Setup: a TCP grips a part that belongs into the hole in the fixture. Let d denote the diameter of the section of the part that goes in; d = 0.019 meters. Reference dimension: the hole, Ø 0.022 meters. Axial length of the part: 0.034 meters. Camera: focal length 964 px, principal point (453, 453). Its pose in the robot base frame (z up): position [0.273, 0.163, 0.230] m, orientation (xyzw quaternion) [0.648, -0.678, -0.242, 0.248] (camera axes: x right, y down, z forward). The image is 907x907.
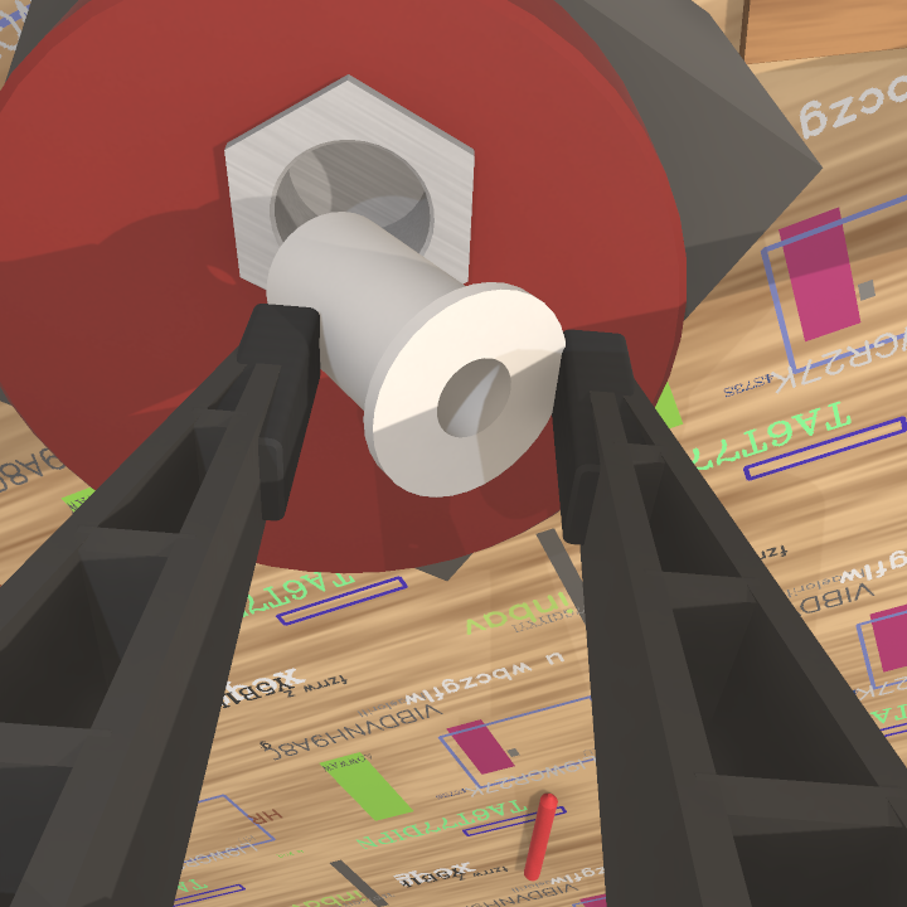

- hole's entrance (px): (352, 219)
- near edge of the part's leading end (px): (335, 212)
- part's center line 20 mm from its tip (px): (409, 344)
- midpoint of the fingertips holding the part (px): (438, 354)
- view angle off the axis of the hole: 27°
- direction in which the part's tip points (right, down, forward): [-0.55, -0.50, 0.67]
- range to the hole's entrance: 14.1 cm
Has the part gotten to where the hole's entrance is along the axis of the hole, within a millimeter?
no
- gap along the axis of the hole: 12.2 mm
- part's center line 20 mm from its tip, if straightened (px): (319, 368)
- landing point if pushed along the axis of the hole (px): (338, 237)
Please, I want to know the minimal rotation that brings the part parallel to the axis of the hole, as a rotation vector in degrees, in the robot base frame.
[-32, -2, 0]
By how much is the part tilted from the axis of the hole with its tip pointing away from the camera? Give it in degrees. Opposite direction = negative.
10
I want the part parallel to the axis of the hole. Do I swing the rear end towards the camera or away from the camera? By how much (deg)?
10° away
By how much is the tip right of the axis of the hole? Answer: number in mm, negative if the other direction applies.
-1.6
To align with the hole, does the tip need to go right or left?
right
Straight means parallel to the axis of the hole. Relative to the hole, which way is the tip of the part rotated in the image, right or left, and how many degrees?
Left, 30 degrees
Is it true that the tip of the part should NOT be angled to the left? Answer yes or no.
yes
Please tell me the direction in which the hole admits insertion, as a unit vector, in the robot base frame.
[0.00, 0.00, -1.00]
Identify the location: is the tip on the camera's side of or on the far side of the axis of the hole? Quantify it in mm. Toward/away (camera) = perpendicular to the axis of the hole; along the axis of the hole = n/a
3.1 mm to the far side
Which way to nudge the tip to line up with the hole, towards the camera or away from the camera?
towards
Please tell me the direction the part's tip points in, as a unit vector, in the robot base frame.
[-0.04, 0.53, -0.85]
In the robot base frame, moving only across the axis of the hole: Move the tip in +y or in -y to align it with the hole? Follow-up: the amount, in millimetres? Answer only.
2.3 mm -y
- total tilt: 32°
